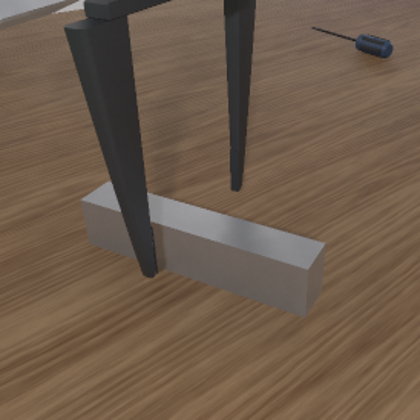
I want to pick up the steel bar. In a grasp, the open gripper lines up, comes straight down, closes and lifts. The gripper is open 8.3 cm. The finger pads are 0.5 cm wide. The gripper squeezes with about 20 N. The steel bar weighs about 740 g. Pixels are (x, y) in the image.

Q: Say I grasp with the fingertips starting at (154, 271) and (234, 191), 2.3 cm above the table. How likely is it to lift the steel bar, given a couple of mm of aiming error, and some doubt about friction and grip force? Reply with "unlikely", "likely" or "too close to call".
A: likely
